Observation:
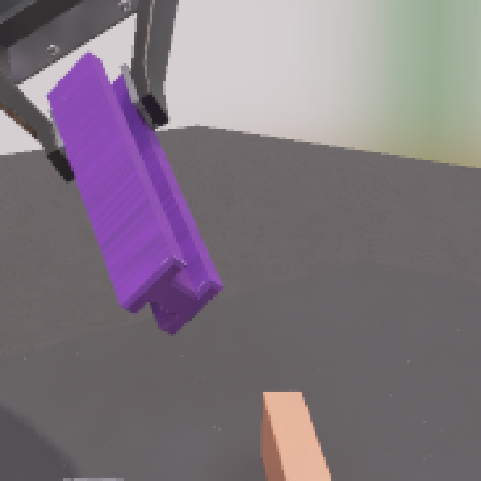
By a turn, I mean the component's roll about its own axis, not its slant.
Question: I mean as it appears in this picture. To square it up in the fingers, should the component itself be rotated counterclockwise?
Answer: No
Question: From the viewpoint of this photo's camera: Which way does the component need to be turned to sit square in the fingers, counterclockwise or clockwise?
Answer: Clockwise
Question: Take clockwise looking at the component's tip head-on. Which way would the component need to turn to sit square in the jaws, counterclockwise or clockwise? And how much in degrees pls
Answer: Clockwise, 17 deg
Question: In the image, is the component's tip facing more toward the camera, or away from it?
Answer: Toward
